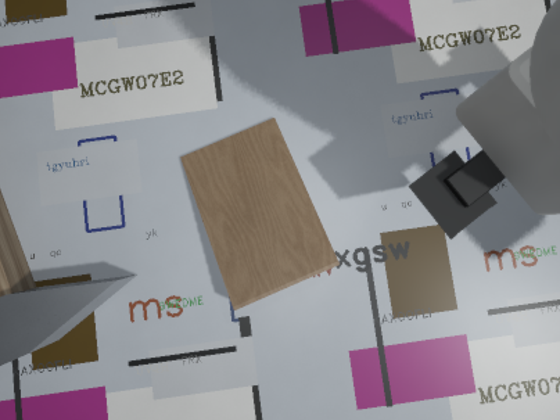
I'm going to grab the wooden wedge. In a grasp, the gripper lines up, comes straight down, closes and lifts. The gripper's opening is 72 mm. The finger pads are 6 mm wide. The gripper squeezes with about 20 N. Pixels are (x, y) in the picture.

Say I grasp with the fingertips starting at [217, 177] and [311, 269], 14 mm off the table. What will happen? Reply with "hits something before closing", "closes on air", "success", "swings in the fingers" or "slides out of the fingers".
hits something before closing
